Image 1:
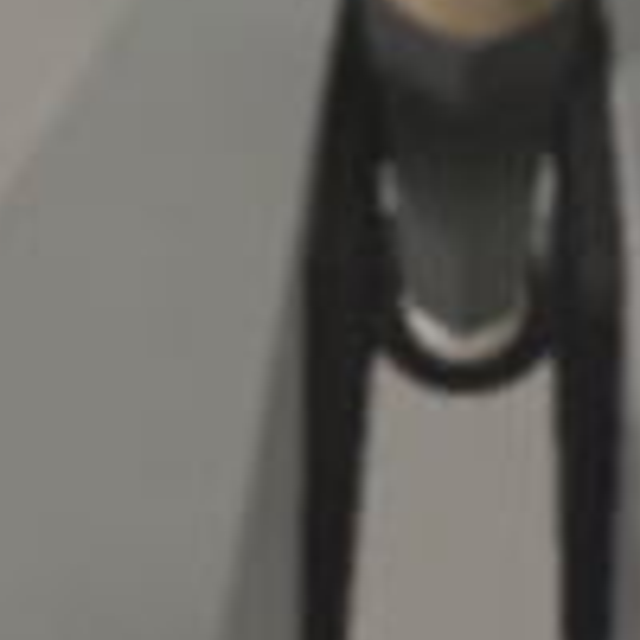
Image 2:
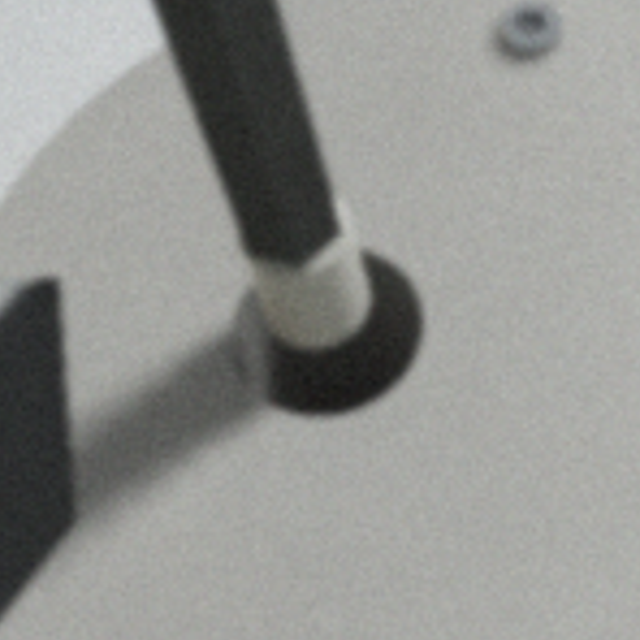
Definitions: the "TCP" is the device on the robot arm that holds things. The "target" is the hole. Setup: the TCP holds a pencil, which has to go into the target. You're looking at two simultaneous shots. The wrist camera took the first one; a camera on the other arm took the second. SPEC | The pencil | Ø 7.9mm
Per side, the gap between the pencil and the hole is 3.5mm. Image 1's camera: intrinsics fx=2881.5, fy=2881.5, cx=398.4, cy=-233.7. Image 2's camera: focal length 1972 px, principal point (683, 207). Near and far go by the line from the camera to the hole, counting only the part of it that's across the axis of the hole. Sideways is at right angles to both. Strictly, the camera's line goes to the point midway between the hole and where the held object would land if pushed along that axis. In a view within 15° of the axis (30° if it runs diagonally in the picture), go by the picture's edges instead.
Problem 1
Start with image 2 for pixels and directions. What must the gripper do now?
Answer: It's lined up and straight, so slide it straight in.
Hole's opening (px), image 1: (464, 288)
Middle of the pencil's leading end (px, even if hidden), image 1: (465, 302)
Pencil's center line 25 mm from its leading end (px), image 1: (466, 259)
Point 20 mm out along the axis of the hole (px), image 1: (465, 254)
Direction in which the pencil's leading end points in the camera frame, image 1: [0.02, 0.28, 0.96]
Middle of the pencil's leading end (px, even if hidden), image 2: (319, 308)
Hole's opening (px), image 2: (327, 329)
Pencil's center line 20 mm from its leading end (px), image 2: (273, 170)
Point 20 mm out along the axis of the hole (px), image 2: (282, 195)
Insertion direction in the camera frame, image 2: [0.00, 0.51, 0.86]
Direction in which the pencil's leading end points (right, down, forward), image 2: [0.00, 0.51, 0.86]
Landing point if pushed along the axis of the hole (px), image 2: (322, 317)
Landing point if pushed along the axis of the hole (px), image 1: (465, 304)
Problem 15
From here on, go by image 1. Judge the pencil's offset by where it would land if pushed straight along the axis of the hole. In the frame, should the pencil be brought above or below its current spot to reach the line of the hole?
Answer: Above
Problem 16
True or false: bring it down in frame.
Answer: False
